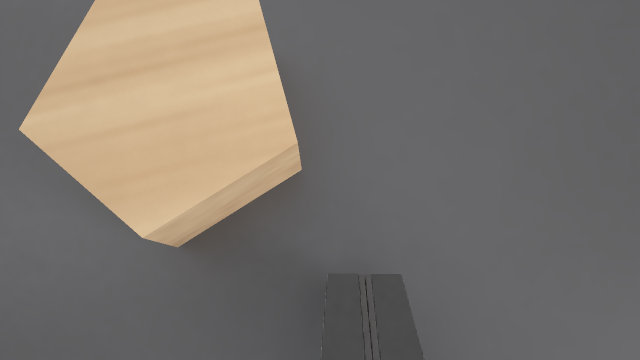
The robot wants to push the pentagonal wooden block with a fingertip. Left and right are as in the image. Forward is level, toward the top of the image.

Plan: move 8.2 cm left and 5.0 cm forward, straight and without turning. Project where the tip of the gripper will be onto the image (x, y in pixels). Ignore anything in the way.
(42, 97)

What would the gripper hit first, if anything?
The pentagonal wooden block

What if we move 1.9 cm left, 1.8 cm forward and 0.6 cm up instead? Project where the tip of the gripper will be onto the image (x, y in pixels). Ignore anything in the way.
(277, 215)
